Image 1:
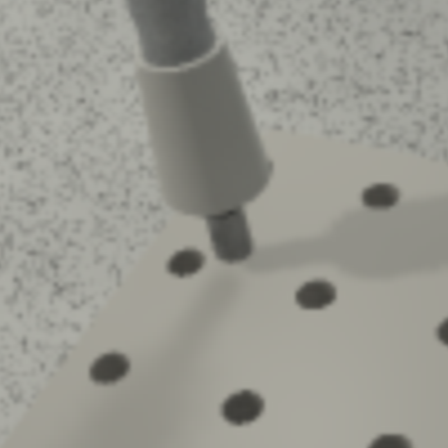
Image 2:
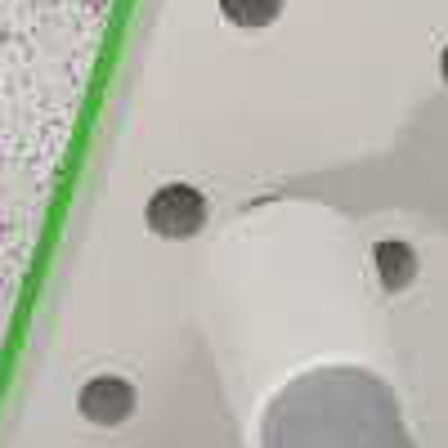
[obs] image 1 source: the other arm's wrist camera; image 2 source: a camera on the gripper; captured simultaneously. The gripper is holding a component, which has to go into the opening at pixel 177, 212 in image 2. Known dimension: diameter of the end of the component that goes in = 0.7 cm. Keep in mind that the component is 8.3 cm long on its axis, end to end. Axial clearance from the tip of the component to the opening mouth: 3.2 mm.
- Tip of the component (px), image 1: [234, 250]
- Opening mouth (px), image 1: [186, 262]
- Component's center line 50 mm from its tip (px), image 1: [170, 15]
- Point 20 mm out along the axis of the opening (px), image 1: [159, 180]
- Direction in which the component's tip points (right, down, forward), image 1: [0.18, 0.58, 0.79]
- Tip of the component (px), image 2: [265, 223]
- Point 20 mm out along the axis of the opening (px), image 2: [190, 293]
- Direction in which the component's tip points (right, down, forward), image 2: [0.05, -0.21, 0.98]
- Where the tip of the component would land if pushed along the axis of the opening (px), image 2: [262, 211]
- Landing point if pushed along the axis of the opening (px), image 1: [238, 262]
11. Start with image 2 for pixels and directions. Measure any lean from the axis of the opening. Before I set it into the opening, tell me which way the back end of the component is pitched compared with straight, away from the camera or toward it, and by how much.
Toward the camera by 2°
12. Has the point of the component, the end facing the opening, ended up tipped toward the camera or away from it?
Away from it
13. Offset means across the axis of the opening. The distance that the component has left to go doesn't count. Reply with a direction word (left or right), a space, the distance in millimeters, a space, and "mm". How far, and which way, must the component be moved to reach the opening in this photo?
left 9.5 mm
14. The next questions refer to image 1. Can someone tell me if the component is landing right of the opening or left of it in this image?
It's landing right of it.
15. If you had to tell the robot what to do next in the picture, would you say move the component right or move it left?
I'd say move it left.
